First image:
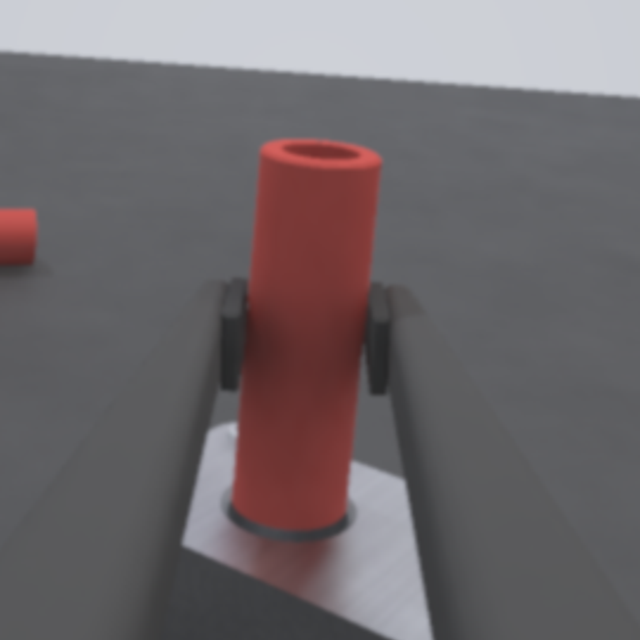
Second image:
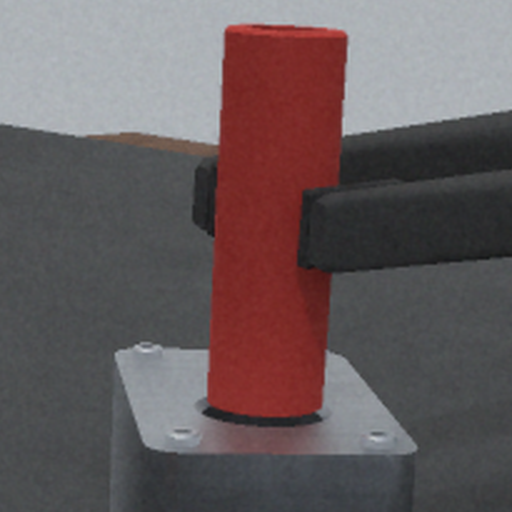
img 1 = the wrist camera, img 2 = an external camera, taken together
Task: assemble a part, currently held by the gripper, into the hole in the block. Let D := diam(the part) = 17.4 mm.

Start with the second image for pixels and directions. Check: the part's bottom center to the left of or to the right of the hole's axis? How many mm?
0 mm
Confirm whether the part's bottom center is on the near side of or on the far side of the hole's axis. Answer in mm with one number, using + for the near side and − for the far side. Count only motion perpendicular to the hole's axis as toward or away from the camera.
0
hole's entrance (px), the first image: (288, 506)
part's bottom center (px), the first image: (289, 500)
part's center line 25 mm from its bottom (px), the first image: (303, 341)
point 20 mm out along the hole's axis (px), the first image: (300, 380)
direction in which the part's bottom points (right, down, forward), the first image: [-0.09, 0.98, 0.17]
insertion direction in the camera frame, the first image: [-0.09, 0.98, 0.17]
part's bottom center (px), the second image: (264, 401)
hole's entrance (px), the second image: (262, 409)
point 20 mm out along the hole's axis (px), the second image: (270, 275)
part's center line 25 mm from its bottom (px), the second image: (274, 233)
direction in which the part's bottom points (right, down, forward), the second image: [-0.04, 0.94, 0.35]
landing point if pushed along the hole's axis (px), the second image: (264, 408)
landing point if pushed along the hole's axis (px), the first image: (288, 506)
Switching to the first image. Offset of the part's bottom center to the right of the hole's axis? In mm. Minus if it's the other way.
0
